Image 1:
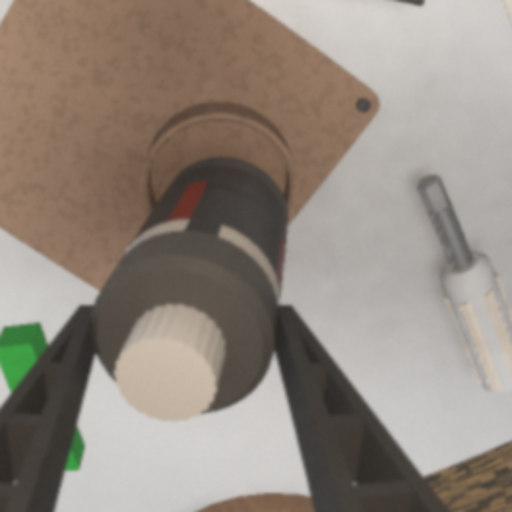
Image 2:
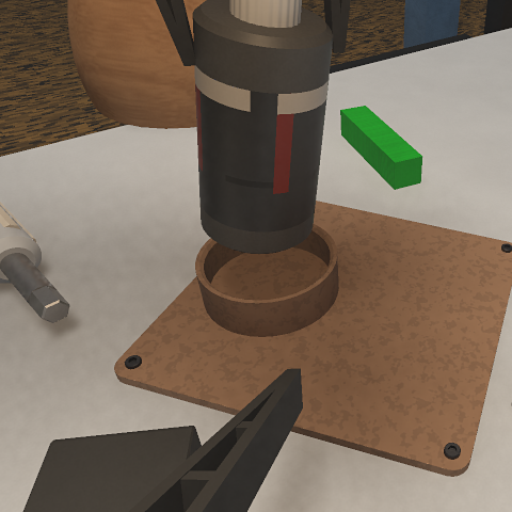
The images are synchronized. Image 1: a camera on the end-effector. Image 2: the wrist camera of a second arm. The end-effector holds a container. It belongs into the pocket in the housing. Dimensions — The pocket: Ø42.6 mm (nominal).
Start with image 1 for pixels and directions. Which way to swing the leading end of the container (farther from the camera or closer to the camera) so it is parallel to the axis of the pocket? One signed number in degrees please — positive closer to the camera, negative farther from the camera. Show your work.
Leading end at (224, 216)
50 mm back along its center line: (194, 299)
If it were straight, that would be at (228, 307)
The difference has a component of 7.4 px closer to the camera
At about 4.04 px/mm, that's 7.4 / 4.04 = 1.8 mm
Its back end leans asin(1.8 / 50) = 2° that way, so its leading end points farther from the camera
=> 2
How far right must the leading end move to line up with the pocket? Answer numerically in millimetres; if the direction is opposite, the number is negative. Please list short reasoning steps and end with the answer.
Leading end at (224, 216), pocket at (219, 191)
Gap along the axis ≈ 11.8 mm
Pushed straight in, it lands at (224, 200)
Its miss has a component of 4.8 px right
Scale that way ≈ 3.37 px/mm
Offset = 4.8 / 3.37 = 1.4 mm
=> -1.4
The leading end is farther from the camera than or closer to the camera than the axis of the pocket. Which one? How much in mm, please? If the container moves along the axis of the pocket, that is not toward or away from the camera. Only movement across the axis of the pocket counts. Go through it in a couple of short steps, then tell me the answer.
Image 1: leading end at (224, 216), pocket at (219, 191)
Image 2: leading end at (258, 224), pocket at (268, 255)
Let g be the gap along the axis, d the offset away from image 1's camera, and s the offset to the right in image 1
s ≈ 1.4 mm
In image 1 it looks 6.9 mm out along the axis: 0.36 g + 0.93 d - 0.01 s = 6.9
In image 2 it looks 11.0 mm out along the axis: 0.78 g + 0.62 d - 0.05 s = 11.0
Solving: g = 12.0 mm, d = 2.8 mm
=> Farther, 2.8 mm
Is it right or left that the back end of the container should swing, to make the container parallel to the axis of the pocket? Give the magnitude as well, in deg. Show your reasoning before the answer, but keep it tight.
Leading end at (224, 216)
50 mm back along its center line: (194, 299)
If it were straight, that would be at (228, 307)
The difference has a component of 33.2 px left
At about 4.71 px/mm, that's 33.2 / 4.71 = 7.0 mm
Its back end leans asin(7.0 / 50) = 8° that way, so its leading end points right
=> Right, 8°
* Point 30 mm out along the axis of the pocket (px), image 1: (220, 233)
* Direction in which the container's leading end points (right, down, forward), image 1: [0.21, -0.28, 0.94]
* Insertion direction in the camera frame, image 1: [0.07, -0.32, 0.95]
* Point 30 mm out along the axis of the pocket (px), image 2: (257, 181)
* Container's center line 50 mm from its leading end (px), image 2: (263, 83)
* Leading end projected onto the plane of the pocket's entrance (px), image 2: (262, 251)
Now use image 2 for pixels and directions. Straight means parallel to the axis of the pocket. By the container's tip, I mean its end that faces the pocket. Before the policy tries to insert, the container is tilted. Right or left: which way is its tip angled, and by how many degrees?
Left, 8 degrees
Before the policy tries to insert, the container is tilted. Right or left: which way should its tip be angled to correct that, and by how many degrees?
Right, 8 degrees
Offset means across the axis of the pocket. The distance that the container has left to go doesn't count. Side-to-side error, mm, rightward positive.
-1.6 mm
